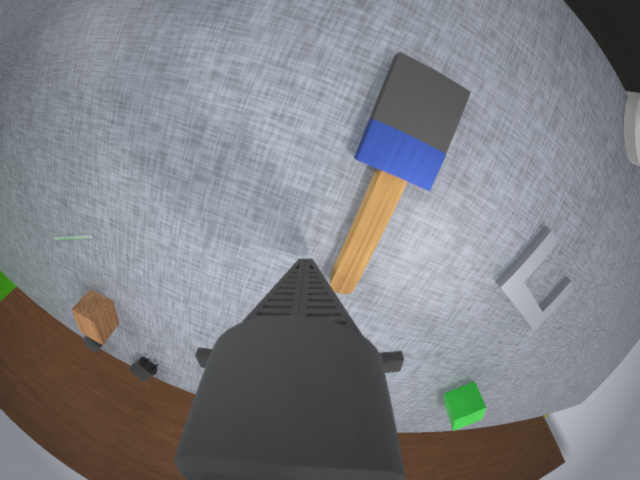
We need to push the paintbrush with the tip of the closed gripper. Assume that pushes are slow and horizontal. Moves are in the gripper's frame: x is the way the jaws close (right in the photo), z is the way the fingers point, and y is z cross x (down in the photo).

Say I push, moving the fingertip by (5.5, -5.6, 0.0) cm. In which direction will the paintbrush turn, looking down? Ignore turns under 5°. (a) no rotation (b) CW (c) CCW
c

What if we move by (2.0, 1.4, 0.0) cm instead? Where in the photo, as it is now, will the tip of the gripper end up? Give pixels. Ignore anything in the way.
(333, 278)
